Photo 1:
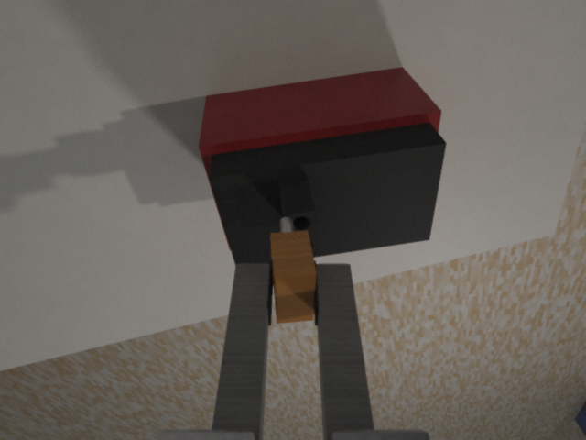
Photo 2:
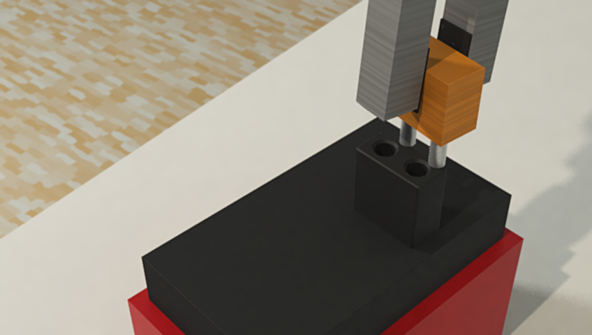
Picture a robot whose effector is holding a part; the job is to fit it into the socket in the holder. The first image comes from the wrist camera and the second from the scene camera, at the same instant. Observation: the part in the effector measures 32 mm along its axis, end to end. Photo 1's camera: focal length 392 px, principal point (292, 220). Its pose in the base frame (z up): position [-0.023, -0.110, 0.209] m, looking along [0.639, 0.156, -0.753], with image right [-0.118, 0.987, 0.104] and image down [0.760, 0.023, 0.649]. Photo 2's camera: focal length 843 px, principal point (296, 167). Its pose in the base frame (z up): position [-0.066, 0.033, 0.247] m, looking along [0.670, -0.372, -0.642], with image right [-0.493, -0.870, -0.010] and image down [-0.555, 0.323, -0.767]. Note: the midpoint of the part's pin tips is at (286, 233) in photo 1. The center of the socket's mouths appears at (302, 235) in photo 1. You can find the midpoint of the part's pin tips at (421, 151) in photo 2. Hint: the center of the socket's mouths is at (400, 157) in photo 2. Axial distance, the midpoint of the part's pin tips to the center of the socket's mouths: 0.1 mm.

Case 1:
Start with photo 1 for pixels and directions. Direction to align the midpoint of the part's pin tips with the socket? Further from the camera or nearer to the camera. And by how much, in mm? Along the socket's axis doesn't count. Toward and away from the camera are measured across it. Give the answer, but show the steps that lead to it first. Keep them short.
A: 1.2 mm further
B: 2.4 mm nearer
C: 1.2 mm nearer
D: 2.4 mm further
Photo 1: tip at (286, 233), socket at (302, 235)
Photo 2: tip at (421, 151), socket at (400, 157)
Let g be the gap along the axis, d the offset away from photo 1's camera, and s the offset to the right in photo 1
s ≈ -6.1 mm
In photo 1 it looks -1.9 mm out along the axis: 0.69 g + 0.72 d + 0.02 s = -1.9
In photo 2 it looks 5.7 mm across the axis (right is positive): -0.79 d - 0.62 s = 5.7
Solving: g = 0.0 mm, d = -2.4 mm
Final answer: D
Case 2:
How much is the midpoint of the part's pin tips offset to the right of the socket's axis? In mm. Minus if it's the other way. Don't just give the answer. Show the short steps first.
Tip at (286, 233), socket at (302, 235)
Gap along the axis ≈ 0.1 mm
Pushed straight in, it lands at (286, 233)
Its miss has a component of 15.5 px to the left
Scale that way ≈ 2.55 px/mm
Offset = 15.5 / 2.55 = 6.1 mm
Final answer: -6.1
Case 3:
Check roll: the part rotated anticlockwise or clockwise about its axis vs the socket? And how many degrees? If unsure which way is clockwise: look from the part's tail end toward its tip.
clockwise, 6°
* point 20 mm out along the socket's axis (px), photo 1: (309, 273)
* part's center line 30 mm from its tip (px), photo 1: (294, 294)
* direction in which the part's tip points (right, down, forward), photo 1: [-0.10, -0.65, 0.75]
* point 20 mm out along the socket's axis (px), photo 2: (406, 99)
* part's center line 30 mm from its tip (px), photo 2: (431, 62)
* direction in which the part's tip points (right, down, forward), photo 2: [0.01, 0.77, 0.64]
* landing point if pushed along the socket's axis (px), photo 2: (421, 152)
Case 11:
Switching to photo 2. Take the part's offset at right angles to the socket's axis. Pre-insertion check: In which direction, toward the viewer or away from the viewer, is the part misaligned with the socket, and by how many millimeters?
Away from the viewer, 3.3 mm
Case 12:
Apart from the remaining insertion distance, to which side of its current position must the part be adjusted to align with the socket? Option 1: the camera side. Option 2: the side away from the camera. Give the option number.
1
